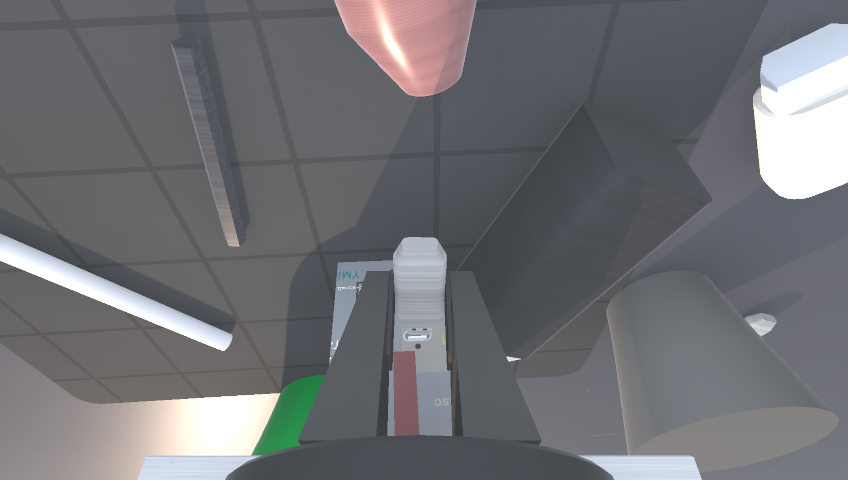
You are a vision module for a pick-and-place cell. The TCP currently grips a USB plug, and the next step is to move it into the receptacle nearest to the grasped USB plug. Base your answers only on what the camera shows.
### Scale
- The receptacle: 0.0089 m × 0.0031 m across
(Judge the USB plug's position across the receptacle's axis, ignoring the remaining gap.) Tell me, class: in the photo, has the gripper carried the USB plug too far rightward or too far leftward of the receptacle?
It has carried it too far rightward.
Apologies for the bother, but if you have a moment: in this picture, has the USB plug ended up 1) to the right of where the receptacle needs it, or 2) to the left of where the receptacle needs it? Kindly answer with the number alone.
1
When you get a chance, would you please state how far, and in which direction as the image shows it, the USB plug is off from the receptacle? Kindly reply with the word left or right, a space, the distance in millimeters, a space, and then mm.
right 0.7 mm
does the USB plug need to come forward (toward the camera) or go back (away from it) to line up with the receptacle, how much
back, 2.5 mm
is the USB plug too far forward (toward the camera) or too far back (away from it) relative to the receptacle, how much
too far forward, 2.5 mm
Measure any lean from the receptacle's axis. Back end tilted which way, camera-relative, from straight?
Away from the camera.
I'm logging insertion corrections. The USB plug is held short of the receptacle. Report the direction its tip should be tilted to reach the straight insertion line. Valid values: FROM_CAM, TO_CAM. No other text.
FROM_CAM
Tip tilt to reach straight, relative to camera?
3° away from the camera.
